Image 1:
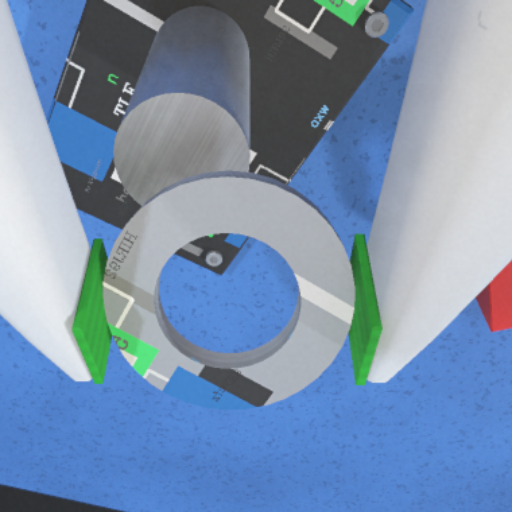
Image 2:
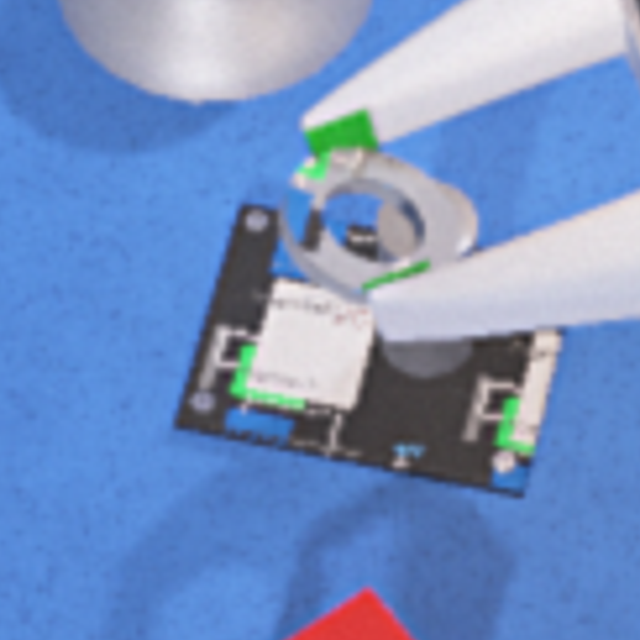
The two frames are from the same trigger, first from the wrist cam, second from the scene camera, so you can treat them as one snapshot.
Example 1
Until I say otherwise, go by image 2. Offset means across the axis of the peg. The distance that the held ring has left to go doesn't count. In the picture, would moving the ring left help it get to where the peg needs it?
No
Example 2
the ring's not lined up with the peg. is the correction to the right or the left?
to the right
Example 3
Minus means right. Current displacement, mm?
12.7 mm
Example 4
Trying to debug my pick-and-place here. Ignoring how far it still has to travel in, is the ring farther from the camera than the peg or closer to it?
Closer
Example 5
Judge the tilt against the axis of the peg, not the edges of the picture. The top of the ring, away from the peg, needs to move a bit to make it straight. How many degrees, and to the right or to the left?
17° to the left
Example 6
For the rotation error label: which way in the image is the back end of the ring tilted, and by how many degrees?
Right, 17°
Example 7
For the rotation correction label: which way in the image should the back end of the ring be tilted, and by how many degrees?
Left, 17°
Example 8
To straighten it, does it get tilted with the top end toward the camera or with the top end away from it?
Top toward
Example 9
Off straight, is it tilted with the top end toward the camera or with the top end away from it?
Top away
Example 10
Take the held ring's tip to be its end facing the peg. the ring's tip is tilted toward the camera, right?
yes
